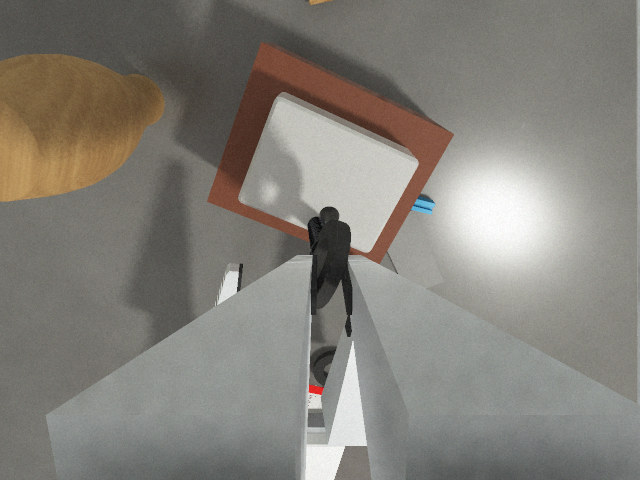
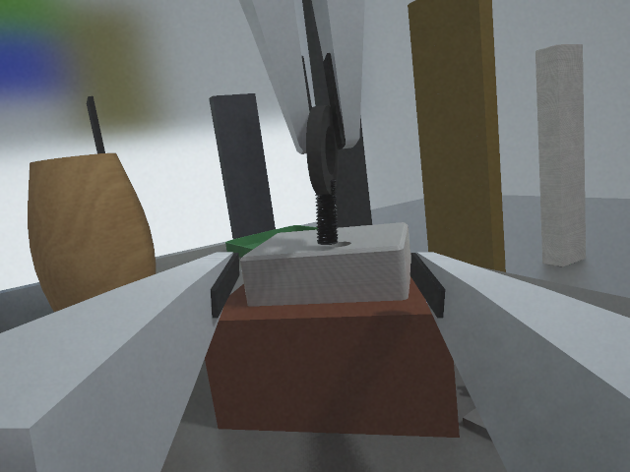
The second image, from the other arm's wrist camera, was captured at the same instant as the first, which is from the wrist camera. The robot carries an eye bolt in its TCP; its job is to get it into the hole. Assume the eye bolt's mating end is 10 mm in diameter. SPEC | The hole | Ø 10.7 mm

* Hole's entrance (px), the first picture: [329, 216]
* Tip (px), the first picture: [316, 224]
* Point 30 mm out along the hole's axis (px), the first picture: [330, 240]
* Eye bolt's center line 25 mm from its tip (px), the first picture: [321, 246]
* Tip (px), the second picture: [327, 242]
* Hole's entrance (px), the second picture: [339, 244]
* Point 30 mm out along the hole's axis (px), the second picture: [332, 180]
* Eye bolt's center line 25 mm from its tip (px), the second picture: [325, 188]
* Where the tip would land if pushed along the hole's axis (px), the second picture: [328, 248]
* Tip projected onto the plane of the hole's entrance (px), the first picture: [316, 223]
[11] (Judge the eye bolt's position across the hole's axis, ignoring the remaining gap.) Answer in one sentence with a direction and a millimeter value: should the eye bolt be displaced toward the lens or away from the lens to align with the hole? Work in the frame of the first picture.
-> It should be displaced 3.8 mm toward the lens.
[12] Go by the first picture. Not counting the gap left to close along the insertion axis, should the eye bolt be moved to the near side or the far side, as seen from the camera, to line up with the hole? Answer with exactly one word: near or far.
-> near
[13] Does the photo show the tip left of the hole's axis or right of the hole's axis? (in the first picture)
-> Left
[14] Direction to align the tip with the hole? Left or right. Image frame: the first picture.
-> Right
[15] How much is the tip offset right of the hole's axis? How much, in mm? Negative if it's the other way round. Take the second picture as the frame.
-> -5.6
